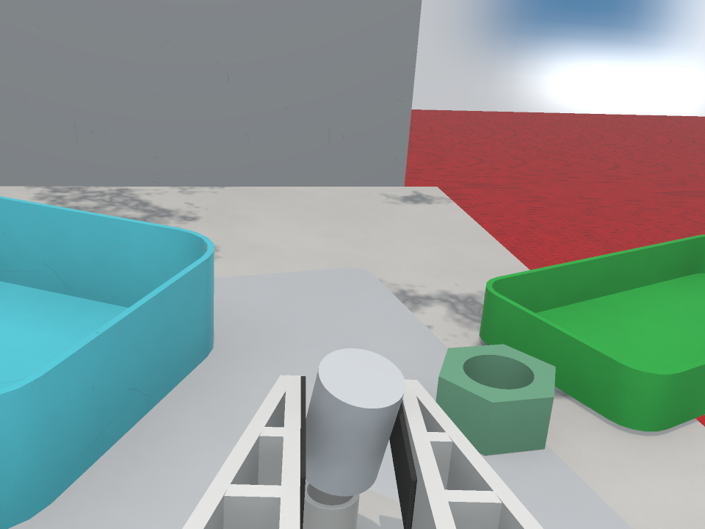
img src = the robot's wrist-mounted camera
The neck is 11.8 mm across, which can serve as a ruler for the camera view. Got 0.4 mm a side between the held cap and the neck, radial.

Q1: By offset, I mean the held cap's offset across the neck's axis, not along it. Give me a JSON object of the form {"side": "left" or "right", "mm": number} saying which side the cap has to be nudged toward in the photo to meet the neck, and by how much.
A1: {"side": "left", "mm": 0.9}

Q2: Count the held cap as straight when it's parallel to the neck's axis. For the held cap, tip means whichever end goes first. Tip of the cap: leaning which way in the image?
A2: Left

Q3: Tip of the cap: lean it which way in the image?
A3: Right

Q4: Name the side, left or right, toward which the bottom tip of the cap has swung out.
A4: left

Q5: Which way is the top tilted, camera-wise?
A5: Toward the camera.

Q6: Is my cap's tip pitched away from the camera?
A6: Yes.

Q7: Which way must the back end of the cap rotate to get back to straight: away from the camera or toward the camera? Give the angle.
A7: Away from the camera, 11.1°
